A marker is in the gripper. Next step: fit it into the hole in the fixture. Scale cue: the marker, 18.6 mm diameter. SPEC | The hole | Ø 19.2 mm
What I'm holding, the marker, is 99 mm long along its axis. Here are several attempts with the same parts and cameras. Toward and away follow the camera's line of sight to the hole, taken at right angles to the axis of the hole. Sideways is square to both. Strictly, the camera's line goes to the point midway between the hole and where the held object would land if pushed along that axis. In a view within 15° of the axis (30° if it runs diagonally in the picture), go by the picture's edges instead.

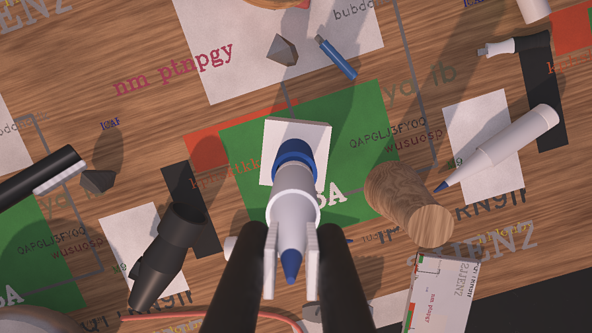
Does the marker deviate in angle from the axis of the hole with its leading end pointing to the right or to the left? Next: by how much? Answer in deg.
0°

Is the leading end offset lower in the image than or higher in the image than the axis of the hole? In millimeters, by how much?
0.0 mm

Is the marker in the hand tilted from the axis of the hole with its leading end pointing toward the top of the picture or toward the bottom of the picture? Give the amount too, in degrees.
0°

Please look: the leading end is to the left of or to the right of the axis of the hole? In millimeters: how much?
0.0 mm

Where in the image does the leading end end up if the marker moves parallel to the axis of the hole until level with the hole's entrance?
(294, 174)

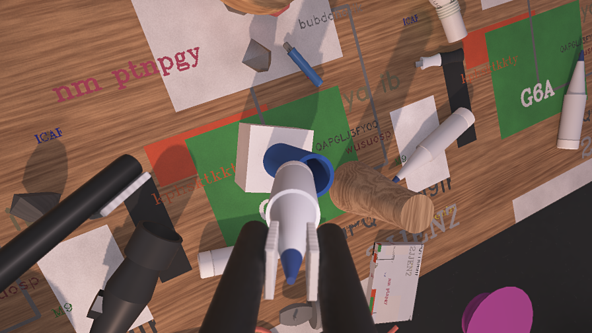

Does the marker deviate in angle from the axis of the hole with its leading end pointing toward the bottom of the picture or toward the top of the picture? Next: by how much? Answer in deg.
11° up

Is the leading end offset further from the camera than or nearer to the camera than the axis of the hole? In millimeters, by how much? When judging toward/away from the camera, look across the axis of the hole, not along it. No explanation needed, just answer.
13.5 mm nearer

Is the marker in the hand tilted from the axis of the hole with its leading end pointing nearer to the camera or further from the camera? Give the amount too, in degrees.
17° further

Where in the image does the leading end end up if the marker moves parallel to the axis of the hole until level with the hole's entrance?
(287, 175)

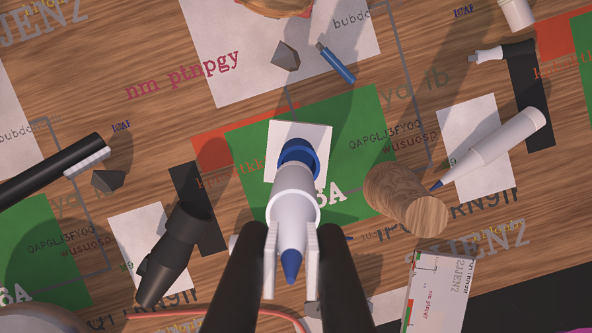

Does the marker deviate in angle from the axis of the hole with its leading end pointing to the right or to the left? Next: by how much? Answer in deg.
0°

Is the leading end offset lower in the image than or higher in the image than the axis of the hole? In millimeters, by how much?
2.2 mm lower

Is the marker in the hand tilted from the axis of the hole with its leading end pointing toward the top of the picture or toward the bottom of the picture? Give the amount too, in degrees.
2° up

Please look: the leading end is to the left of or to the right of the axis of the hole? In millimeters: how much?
2.5 mm left

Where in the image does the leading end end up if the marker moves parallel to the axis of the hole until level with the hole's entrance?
(294, 171)

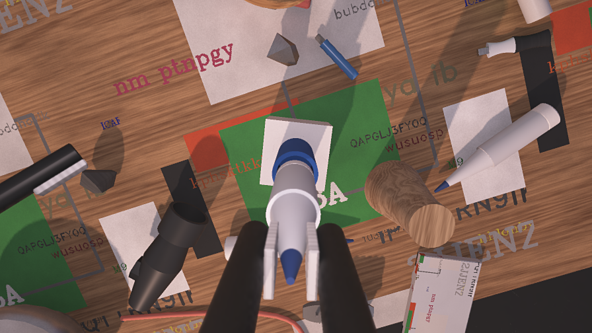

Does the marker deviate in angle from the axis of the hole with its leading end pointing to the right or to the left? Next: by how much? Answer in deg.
0°

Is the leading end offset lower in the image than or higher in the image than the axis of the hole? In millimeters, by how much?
0.0 mm

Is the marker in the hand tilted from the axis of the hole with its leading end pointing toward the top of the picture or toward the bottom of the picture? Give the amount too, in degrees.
0°

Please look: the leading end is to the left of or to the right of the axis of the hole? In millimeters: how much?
0.1 mm left

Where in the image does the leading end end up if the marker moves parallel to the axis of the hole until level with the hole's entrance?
(294, 174)

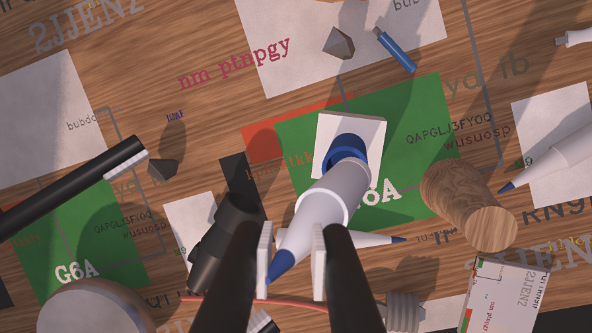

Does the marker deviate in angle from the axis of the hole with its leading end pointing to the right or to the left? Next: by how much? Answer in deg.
10° right

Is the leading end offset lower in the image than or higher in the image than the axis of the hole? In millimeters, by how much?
0.1 mm lower

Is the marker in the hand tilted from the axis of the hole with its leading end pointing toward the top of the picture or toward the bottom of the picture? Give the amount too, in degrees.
1° up

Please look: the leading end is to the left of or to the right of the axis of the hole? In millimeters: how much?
3.9 mm right

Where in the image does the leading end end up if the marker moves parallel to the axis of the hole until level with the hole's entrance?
(352, 169)

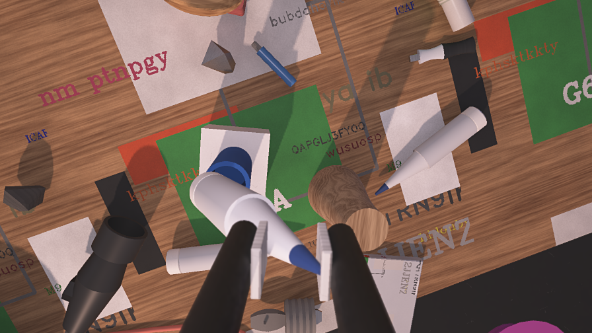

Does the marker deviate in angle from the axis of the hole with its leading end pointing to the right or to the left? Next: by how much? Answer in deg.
22° left

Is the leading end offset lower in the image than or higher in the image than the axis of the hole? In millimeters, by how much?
0.5 mm higher

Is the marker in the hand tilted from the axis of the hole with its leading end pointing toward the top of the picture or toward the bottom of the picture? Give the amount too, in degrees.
2° down

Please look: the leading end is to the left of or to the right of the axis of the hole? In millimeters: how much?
6.5 mm left

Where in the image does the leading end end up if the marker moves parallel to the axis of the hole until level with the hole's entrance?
(213, 183)

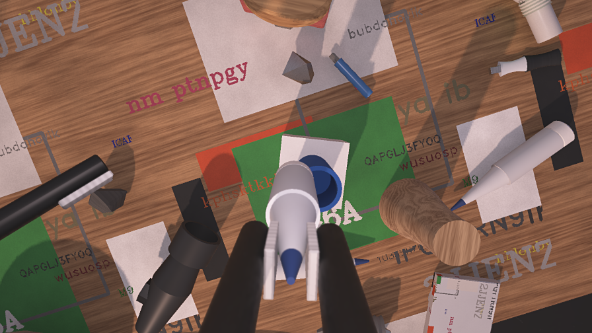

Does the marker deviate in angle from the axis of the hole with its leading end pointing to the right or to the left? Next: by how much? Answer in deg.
1° right

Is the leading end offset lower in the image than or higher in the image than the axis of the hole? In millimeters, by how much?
6.0 mm higher

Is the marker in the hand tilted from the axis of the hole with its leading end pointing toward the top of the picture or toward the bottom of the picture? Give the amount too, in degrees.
4° up

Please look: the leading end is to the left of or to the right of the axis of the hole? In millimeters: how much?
12.2 mm left

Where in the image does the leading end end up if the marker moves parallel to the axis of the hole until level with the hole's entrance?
(294, 177)

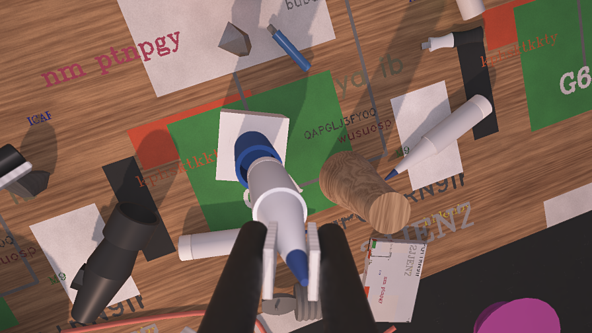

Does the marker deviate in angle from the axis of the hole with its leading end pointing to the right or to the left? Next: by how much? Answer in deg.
1° right

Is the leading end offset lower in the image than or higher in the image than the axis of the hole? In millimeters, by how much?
1.5 mm lower

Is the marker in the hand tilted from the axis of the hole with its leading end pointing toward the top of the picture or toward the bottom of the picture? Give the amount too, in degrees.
0°

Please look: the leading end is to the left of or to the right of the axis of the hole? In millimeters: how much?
2.7 mm right

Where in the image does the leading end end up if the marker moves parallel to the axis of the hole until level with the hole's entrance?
(264, 171)
